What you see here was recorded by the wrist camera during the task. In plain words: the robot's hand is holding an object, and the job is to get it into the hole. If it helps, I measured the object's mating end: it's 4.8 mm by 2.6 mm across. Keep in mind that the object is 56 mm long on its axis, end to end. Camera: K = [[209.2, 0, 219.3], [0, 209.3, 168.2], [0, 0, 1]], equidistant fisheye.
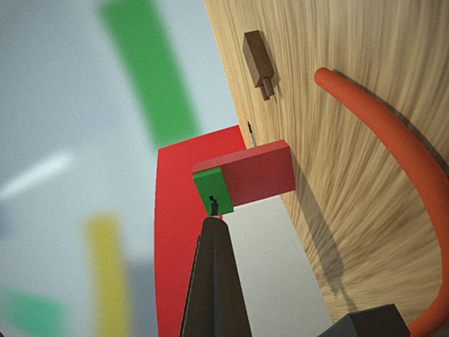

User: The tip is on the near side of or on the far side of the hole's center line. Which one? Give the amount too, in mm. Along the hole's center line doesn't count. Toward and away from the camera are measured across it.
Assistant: far side, 0.8 mm
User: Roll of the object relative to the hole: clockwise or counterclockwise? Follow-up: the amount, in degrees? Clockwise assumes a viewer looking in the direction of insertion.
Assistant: Unclear from this view: somewhere between 19° clockwise and 24° counterclockwise. I'd look again from closer, or from another side.
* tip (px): [215, 201]
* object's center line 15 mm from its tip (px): [214, 215]
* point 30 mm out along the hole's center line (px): [210, 225]
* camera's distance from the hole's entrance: 15.3 cm
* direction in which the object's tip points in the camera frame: [-0.01, -0.46, 0.89]
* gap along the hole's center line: 2.9 mm
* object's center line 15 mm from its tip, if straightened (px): [215, 214]
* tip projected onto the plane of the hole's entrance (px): [215, 199]
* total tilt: 2°
